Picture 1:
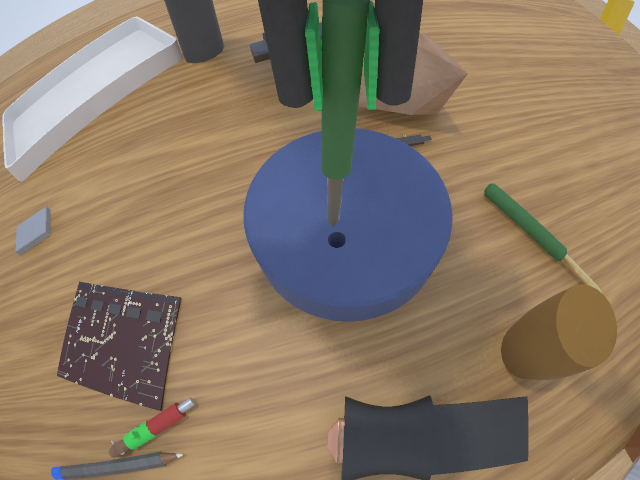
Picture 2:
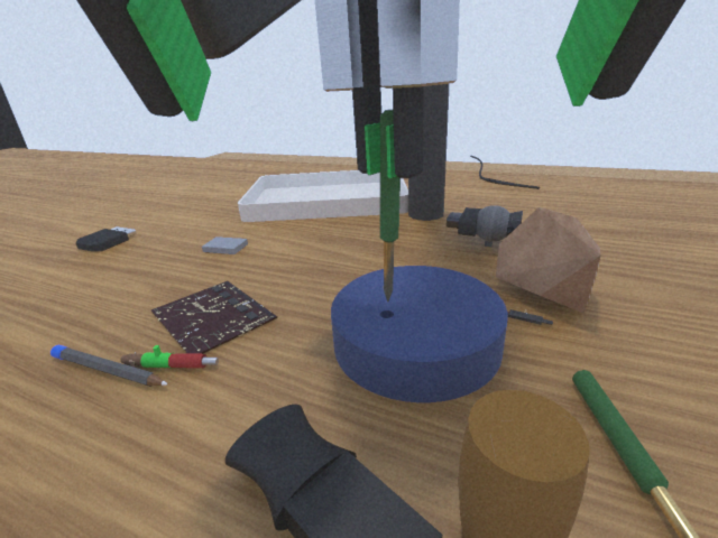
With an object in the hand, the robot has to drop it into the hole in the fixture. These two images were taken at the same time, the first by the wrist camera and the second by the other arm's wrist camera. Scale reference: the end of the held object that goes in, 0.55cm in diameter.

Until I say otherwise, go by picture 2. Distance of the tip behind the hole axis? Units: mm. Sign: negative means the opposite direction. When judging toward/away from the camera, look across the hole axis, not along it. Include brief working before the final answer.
Picture 2: tip at [388, 301], hole at [386, 314]
Picture 1: tip at [332, 226], hole at [336, 239]
Let g be the gap along the axis, d the offset away from picture 2's camera, and s the offset to the right in picture 2
s ≈ 0.9 mm
In picture 2 it looks 7.0 mm out along the axis: 0.83 g + 0.55 d = 7.0
In picture 1 it looks -1.7 mm across the axis (right is positive): -0.64 d + 0.77 s = -1.7
Solving: g = 6.0 mm, d = 3.7 mm
So: +3.7

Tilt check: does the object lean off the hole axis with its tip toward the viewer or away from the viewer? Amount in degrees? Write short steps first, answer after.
If it were straight, the object would be seen about 58° from end-on
It's seen about 56° from end-on
Its tail end leans 58 - 56 = 2° toward the viewer, so its tip points away from the viewer
So: 2° away
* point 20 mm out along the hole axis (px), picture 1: [336, 216]
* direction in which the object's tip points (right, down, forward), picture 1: [-0.02, 0.45, 0.89]
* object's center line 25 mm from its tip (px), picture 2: [388, 263]
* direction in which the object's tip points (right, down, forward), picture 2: [0.02, 0.87, 0.49]
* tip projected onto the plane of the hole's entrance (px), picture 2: [388, 310]
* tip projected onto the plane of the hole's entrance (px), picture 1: [332, 233]

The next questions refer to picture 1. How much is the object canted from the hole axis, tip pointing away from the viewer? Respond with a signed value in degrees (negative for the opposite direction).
+1

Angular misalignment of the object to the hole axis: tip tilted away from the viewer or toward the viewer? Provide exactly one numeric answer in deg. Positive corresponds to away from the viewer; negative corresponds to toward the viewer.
+1

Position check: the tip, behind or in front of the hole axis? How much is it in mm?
3.5 mm behind

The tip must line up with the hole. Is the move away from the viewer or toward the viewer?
toward
